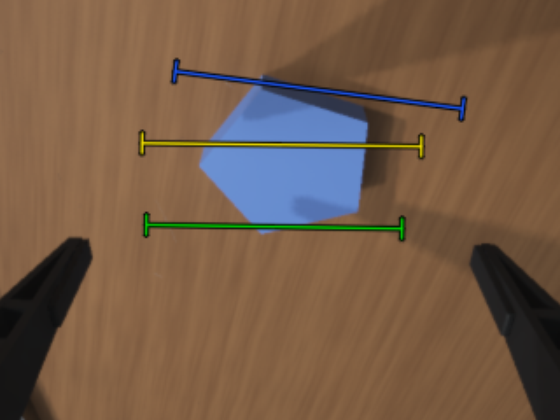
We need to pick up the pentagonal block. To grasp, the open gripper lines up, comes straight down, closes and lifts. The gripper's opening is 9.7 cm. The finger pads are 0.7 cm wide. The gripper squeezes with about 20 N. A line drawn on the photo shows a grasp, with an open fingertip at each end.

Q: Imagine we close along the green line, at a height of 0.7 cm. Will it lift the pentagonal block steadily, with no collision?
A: No
